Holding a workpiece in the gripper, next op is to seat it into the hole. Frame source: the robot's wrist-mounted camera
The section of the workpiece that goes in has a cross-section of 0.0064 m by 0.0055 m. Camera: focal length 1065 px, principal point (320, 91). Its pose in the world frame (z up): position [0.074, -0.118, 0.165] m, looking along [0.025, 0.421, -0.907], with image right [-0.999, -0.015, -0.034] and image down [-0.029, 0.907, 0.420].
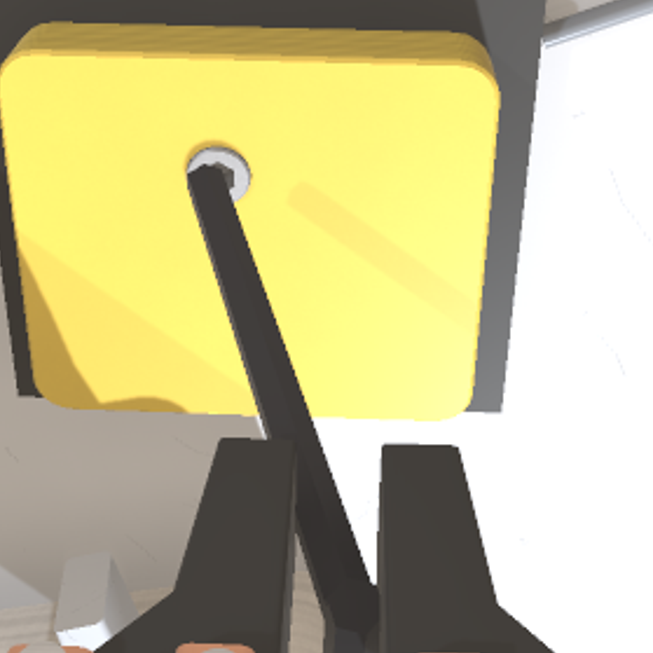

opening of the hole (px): (217, 178)
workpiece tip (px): (203, 177)
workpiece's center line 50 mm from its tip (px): (289, 428)
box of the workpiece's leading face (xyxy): [186, 162, 220, 192]
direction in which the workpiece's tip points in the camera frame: [-0.30, -0.56, 0.78]
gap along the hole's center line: 16.2 mm
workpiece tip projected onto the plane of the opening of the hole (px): (216, 131)
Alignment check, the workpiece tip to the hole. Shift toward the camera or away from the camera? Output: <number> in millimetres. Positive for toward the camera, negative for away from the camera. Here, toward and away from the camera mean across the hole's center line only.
-9.0
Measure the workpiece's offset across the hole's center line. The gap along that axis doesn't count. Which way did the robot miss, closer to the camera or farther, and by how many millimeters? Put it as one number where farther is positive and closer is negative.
-9.0 mm
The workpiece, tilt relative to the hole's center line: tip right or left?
left
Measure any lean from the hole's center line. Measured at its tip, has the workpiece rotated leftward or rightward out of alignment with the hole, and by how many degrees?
Leftward, 21°
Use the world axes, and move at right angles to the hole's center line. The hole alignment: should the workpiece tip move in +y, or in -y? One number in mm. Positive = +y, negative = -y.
9.3
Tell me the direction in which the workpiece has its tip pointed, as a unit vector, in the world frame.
[0.33, -0.18, -0.93]
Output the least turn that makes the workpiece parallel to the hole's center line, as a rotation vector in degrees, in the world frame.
[10, 19, 0]
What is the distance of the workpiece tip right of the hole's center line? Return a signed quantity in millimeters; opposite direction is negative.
-2.3
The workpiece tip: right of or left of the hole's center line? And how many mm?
left, 2.3 mm
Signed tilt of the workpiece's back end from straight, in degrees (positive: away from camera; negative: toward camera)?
+6°
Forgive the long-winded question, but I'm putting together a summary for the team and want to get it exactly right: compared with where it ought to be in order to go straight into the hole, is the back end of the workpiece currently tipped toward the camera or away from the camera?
Away
